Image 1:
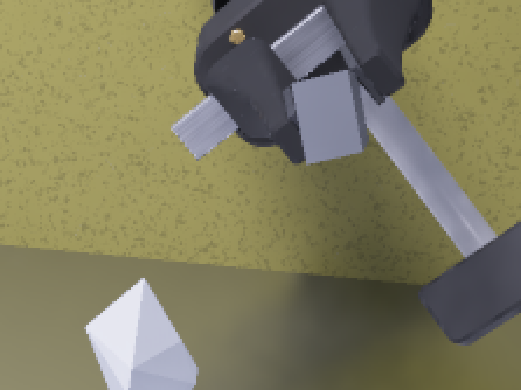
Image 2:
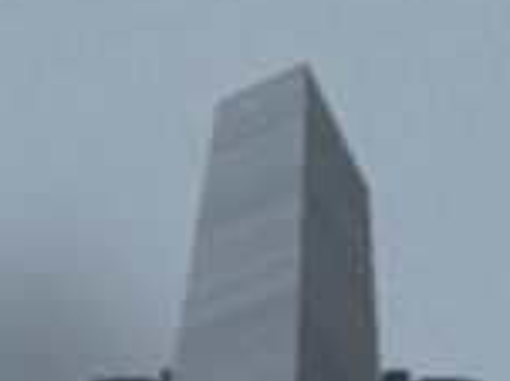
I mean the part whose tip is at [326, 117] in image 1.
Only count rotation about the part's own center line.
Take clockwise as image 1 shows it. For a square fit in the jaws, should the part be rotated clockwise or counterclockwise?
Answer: Counterclockwise

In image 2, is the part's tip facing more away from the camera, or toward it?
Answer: Away

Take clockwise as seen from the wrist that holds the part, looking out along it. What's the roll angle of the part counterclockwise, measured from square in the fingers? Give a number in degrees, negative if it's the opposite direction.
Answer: +25

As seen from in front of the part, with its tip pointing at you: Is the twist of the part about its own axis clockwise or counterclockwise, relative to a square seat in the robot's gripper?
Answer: Clockwise
